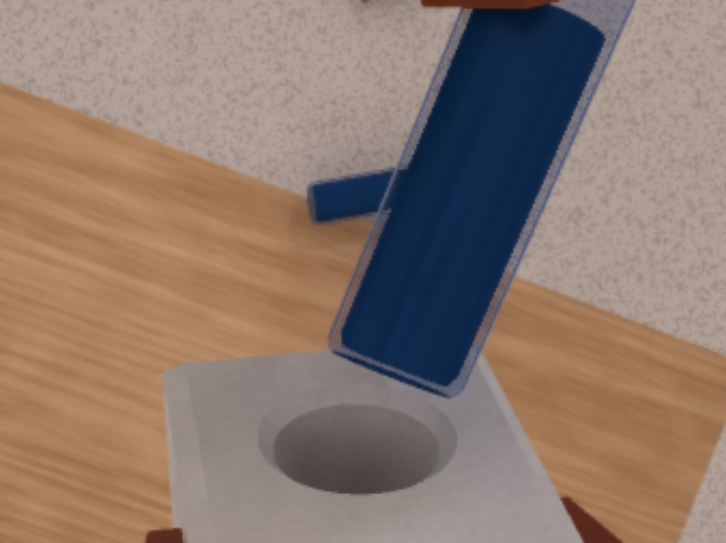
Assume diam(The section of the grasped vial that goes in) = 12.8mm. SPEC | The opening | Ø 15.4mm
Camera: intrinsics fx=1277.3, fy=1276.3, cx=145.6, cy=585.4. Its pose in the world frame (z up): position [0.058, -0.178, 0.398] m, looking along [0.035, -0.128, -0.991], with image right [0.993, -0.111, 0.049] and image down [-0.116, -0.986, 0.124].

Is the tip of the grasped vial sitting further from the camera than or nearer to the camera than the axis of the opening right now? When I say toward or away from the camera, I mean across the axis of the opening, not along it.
nearer
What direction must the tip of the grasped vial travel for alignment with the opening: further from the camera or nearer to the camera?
further
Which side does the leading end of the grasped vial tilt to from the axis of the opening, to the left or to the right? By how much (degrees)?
left, 20°
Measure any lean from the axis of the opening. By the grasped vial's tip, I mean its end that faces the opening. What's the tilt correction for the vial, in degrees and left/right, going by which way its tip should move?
20° right
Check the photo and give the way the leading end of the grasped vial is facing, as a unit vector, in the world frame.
[-0.44, -0.88, -0.17]
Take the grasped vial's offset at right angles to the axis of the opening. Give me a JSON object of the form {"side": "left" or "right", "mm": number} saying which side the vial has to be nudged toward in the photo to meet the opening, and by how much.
{"side": "left", "mm": 2.7}
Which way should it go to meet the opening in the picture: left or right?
Left
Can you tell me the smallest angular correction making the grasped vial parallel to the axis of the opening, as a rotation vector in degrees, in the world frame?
[20, -15, 22]
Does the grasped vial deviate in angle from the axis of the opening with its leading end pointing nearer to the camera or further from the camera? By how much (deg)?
nearer, 28°
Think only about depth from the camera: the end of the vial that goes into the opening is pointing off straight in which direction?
Toward the camera
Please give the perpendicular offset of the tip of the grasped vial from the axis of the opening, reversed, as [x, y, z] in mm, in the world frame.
[-2.3, 1.1, -1.7]
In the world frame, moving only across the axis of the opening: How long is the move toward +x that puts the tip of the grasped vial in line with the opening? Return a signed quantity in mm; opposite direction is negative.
-2.3
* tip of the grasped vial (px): [390, 374]
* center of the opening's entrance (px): [356, 436]
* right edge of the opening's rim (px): [441, 439]
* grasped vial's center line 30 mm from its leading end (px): [537, 27]
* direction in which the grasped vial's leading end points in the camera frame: [-0.35, 0.90, 0.27]
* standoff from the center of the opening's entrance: 7.5 mm
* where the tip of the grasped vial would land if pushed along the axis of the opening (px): [385, 445]
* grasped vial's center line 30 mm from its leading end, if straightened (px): [414, 16]
